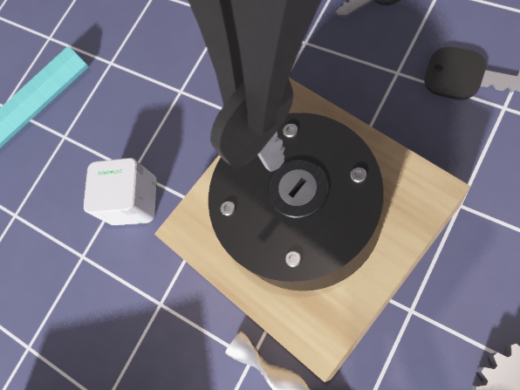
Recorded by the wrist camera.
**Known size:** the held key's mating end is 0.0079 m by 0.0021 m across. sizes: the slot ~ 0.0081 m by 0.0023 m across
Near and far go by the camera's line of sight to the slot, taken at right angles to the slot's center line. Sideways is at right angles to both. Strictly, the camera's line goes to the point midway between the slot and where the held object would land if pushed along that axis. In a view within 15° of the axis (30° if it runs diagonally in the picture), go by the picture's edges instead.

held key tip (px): [278, 163]
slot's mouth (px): [297, 187]
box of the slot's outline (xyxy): [288, 177, 306, 198]
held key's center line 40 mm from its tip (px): [246, 102]
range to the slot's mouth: 18.7 cm
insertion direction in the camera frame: [0.25, 0.32, 0.91]
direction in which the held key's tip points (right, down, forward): [0.26, 0.32, 0.91]
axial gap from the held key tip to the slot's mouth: 33 mm
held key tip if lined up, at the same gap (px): [281, 154]
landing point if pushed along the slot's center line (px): [295, 195]
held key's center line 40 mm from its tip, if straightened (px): [247, 103]
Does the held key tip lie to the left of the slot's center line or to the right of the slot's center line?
left
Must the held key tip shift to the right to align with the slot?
yes
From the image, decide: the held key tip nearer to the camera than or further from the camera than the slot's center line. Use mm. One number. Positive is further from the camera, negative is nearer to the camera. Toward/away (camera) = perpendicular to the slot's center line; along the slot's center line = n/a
-2
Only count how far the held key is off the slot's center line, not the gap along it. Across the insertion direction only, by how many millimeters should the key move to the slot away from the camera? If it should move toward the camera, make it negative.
+2 mm
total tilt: 0 degrees
